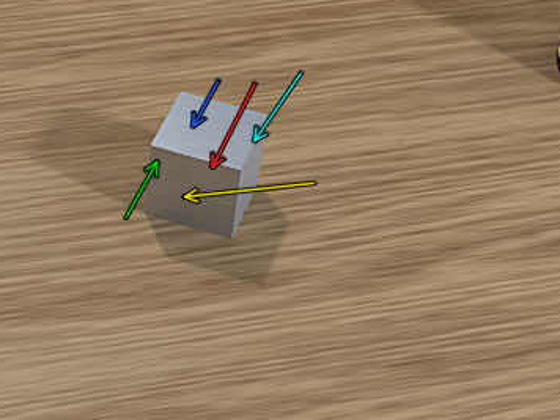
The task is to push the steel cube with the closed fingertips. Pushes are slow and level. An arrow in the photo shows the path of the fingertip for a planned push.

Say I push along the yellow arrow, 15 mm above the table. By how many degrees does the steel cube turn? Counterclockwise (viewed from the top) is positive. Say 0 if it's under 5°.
-41
